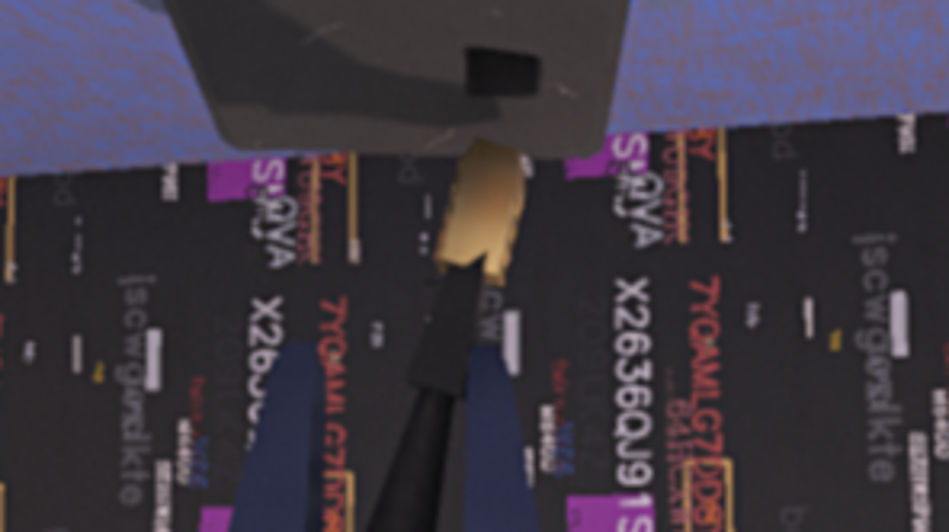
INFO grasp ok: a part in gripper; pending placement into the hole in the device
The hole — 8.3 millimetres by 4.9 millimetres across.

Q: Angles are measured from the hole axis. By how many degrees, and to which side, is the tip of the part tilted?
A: 14° to the right

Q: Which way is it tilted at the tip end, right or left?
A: right

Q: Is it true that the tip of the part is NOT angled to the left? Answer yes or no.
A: yes

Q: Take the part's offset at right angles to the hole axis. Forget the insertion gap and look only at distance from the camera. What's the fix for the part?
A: Move it toward the camera.

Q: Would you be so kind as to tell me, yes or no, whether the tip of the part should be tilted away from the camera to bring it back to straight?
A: Yes
